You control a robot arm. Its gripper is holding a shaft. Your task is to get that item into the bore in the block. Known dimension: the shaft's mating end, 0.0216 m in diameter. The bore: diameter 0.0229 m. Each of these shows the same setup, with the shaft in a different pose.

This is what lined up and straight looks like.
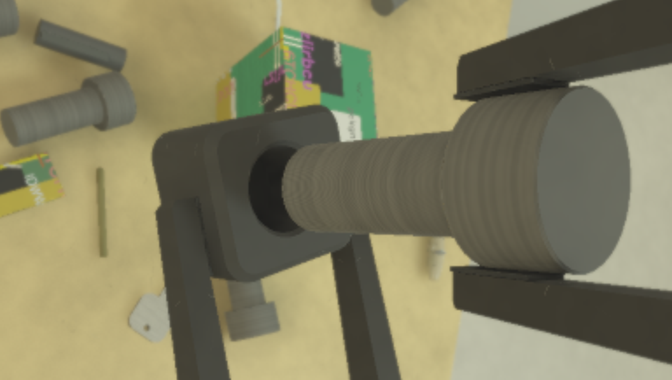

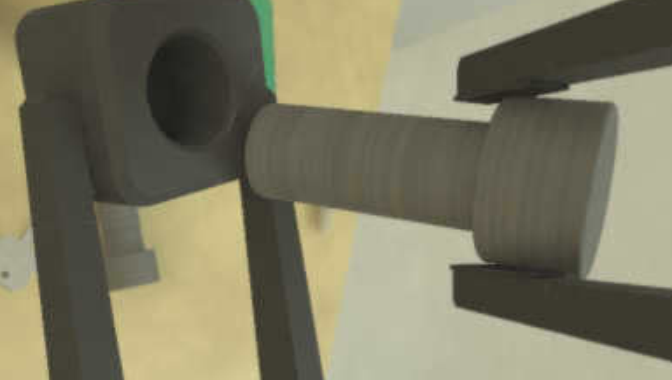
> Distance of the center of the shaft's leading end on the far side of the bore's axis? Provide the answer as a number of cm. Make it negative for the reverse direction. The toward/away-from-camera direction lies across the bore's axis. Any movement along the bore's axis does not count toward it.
2.09
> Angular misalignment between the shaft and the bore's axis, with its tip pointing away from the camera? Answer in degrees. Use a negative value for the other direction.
-10
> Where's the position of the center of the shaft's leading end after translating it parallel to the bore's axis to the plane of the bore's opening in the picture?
[264, 150]
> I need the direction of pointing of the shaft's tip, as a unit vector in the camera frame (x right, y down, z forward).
[-0.86, -0.16, 0.48]
